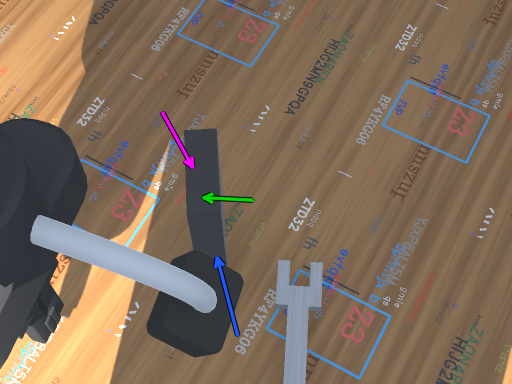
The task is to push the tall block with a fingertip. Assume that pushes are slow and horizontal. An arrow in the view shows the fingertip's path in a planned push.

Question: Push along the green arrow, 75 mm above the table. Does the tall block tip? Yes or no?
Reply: Yes
